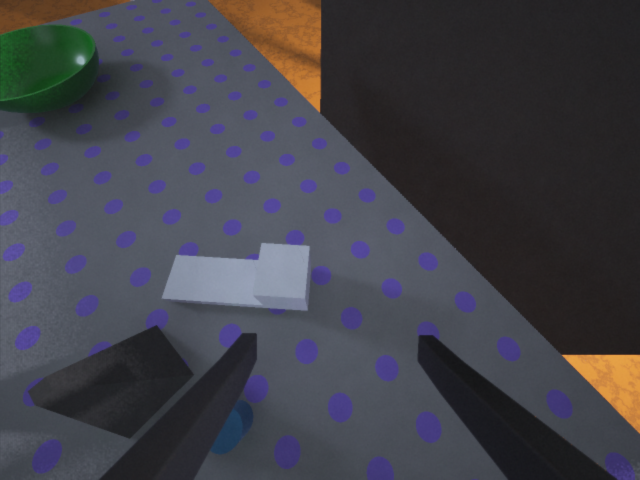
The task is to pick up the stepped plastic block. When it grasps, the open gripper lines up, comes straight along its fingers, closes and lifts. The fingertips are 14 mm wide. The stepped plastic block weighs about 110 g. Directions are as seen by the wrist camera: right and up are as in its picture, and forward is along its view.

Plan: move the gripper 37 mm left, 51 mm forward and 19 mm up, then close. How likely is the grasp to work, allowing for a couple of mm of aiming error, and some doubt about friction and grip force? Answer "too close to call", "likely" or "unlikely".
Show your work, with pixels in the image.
Open fingertips: (223, 288) and (337, 290)
Their height above the table: 50 mm
Way in: clear.
The fingers overlap it by 5 mm from their tips.
Width at the pads: 36 mm
Once gripped, the pads press on it head-on.
Weight: about 110 g
Center of mass: (260, 280)
The pads can hold that.
Answer: likely
